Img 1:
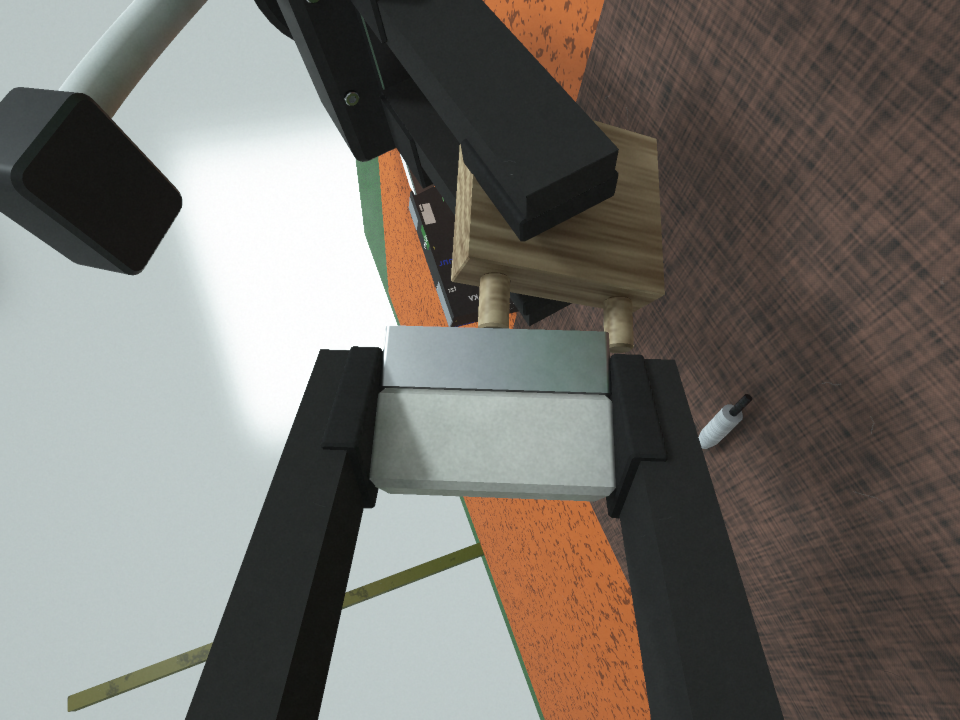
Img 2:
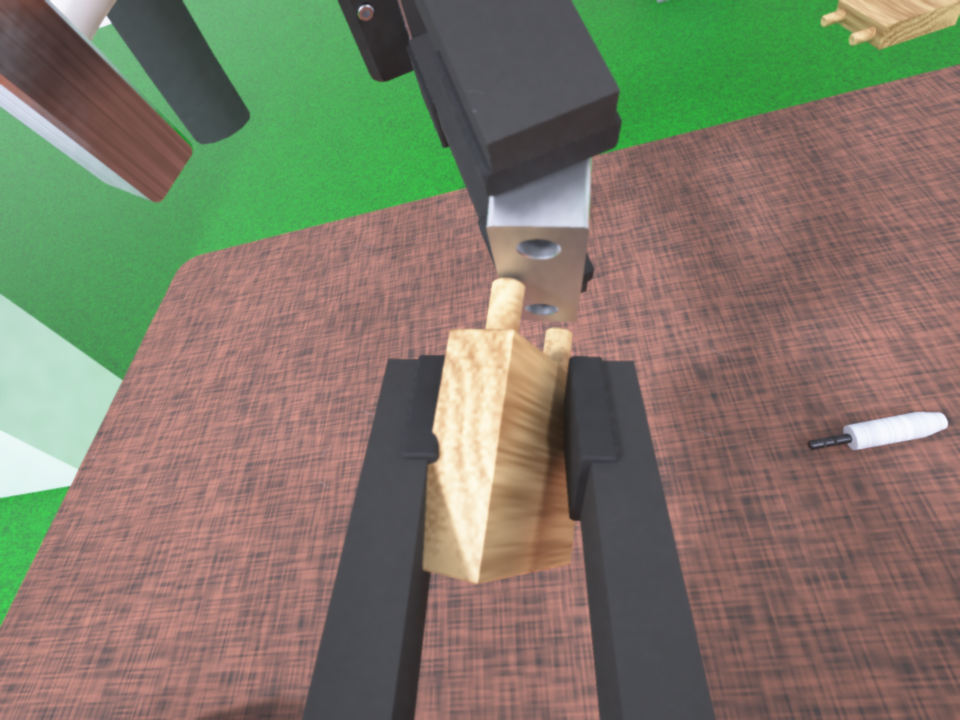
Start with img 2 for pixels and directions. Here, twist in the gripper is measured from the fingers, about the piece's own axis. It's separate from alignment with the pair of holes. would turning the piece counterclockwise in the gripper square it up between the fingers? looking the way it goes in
no

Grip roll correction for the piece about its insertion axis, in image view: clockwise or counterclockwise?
clockwise

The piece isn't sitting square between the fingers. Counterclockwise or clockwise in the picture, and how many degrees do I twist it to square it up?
Clockwise, 24.5°

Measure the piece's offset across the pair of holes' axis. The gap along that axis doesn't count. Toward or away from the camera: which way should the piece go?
Toward the camera

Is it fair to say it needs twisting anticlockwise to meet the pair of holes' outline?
No

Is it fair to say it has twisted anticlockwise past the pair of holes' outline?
Yes

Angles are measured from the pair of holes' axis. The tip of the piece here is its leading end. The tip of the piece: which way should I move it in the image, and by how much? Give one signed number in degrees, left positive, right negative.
3.8°

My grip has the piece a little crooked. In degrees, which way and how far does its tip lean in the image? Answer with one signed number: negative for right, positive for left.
-3.8°

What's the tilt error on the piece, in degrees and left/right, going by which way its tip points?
3.8° right
